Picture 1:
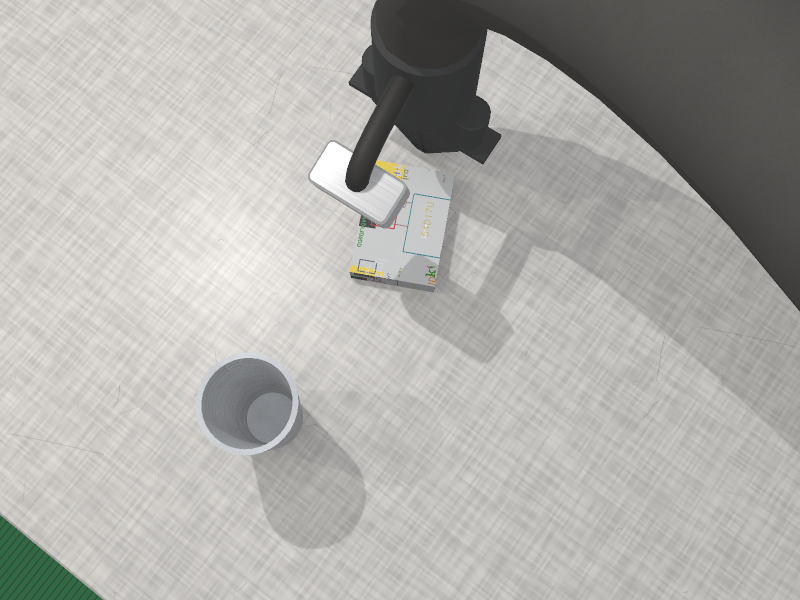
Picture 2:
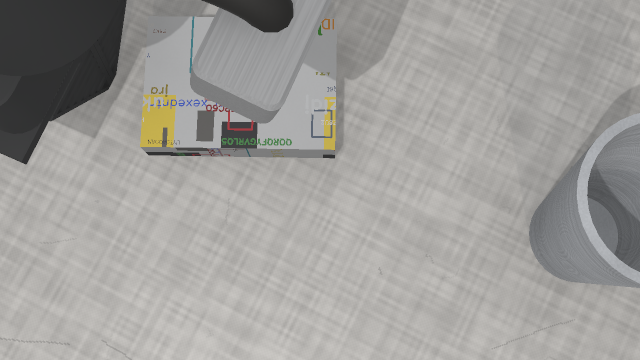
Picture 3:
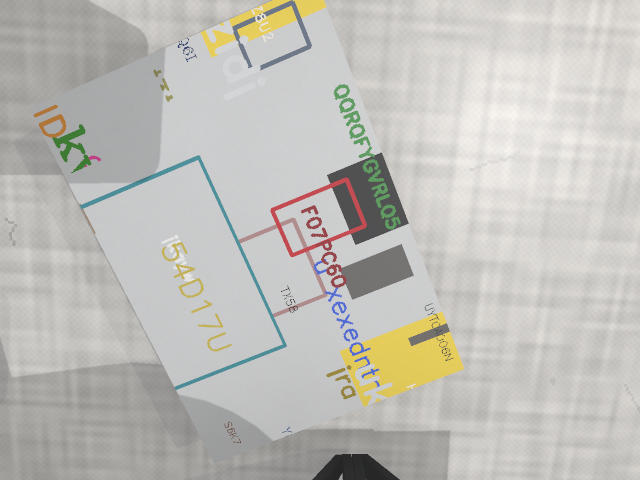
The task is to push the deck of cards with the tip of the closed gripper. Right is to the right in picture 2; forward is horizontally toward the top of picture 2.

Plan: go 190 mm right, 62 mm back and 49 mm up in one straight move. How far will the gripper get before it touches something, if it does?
About 15 mm
